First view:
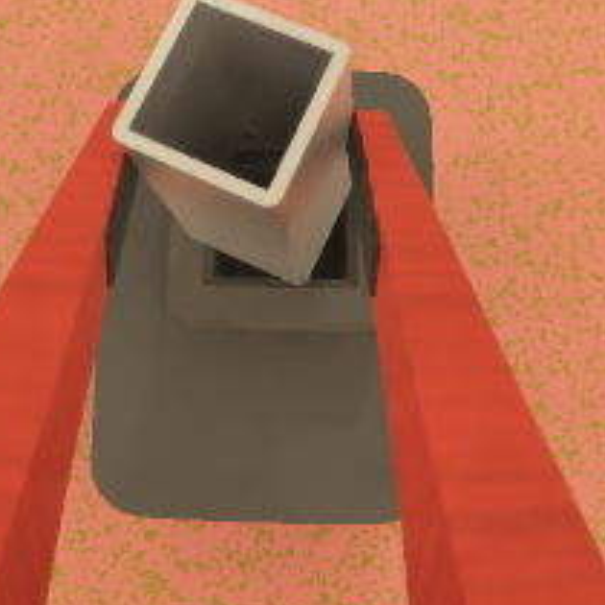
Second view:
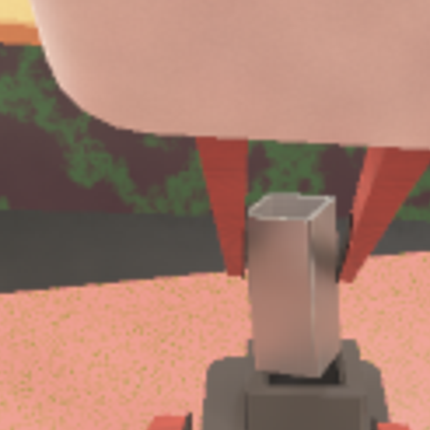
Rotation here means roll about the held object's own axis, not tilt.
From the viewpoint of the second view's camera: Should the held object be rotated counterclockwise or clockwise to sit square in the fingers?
Counterclockwise
